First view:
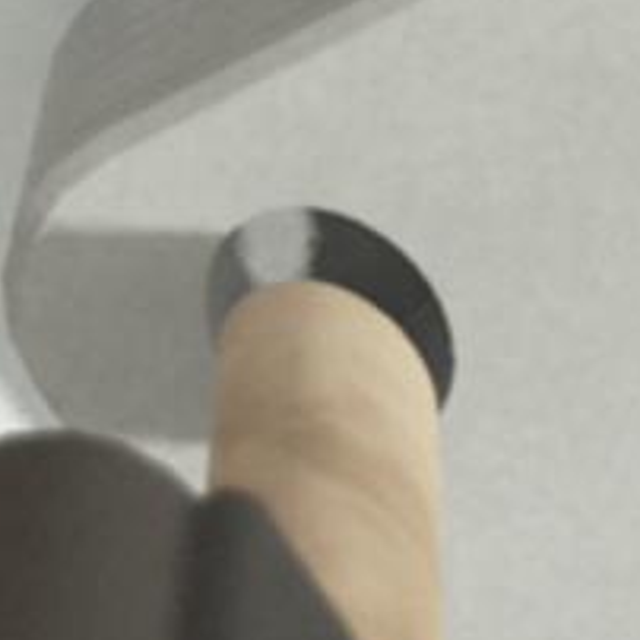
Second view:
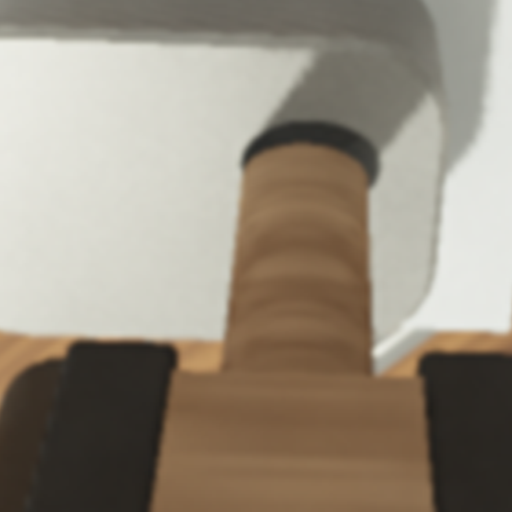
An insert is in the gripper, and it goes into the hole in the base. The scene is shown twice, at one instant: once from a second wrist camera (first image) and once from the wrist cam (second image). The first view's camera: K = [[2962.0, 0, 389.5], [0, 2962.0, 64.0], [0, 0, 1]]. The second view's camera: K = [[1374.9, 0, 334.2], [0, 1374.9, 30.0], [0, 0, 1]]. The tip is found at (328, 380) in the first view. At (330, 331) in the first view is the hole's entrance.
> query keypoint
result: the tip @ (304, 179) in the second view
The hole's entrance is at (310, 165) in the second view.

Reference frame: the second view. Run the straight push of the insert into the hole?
Yes. It's lined up and straight, so push it straight in.
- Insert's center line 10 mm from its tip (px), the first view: (323, 527)
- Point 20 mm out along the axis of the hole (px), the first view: (320, 636)
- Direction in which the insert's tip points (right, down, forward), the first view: [0.00, -0.45, 0.89]
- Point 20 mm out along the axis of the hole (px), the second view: (306, 308)
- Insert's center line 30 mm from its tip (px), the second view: (296, 422)
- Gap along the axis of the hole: 2.7 mm
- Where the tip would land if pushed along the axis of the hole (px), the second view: (305, 162)
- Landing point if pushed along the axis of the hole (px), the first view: (329, 344)
